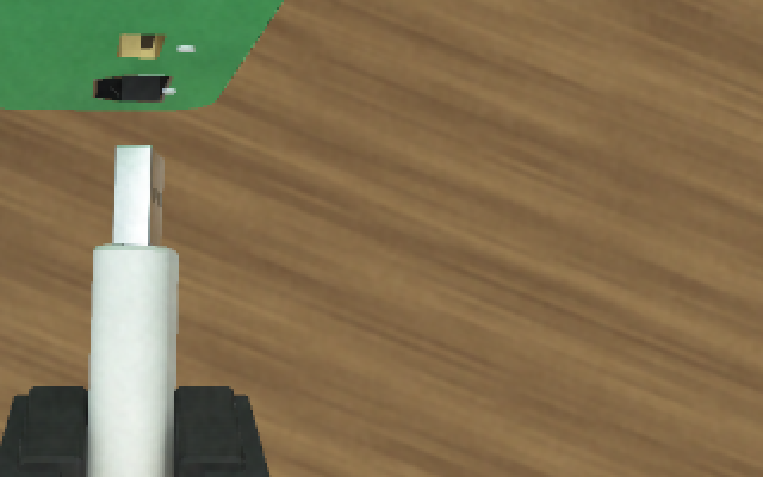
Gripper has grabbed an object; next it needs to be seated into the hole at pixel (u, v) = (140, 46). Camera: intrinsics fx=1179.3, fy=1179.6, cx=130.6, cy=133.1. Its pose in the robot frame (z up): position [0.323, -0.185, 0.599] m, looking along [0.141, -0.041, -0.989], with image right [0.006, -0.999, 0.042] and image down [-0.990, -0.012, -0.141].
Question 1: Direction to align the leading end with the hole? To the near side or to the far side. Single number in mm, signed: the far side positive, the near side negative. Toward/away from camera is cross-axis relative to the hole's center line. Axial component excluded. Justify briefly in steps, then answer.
Leading end at (140, 151), hole at (140, 46)
Gap along the axis ≈ 10.2 mm
Pushed straight in, it lands at (140, 70)
Its miss has a component of 24.0 px to the far side
Scale that way ≈ 1.71 px/mm
Offset = 24.0 / 1.71 = 14.0 mm
Final answer: -14.0
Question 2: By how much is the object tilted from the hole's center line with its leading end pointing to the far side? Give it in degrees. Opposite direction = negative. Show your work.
If it were straight, the object would be seen about 83° from end-on
It's seen about 83° from end-on
Its tail end leans 83 - 83 = 0°
Final answer: 0
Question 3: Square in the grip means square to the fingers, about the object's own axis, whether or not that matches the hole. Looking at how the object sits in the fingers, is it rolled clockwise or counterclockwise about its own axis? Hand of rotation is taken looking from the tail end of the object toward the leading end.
Counterclockwise
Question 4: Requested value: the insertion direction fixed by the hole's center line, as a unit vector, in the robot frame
[1.00, 0.00, 0.00]
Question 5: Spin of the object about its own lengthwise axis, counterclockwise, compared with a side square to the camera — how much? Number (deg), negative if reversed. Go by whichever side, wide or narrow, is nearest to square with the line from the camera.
8
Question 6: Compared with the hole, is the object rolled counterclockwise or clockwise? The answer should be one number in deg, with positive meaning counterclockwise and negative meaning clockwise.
11
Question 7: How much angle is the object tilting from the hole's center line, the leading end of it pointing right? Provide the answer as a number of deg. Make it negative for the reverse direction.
1
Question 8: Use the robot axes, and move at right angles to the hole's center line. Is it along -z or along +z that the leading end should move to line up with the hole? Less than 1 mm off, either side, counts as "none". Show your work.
Move right ≈ -0.1 mm, along [0.00, -1.00, 0.05]
Move to the far side ≈ -14.1 mm, along [0.00, -0.05, -1.00]
z: -0.1 × 0.05 + -14.1 × -1.0 = 14.1 mm
Final answer: +z
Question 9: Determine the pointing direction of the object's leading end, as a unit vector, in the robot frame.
[1.00, -0.02, 0.00]
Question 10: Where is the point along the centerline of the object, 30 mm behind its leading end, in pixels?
(133, 398)
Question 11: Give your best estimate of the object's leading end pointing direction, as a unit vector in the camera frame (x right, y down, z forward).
[0.03, -0.99, 0.14]
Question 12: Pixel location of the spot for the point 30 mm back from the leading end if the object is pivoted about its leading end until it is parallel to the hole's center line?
(138, 398)
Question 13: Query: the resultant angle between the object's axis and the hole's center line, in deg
1 deg
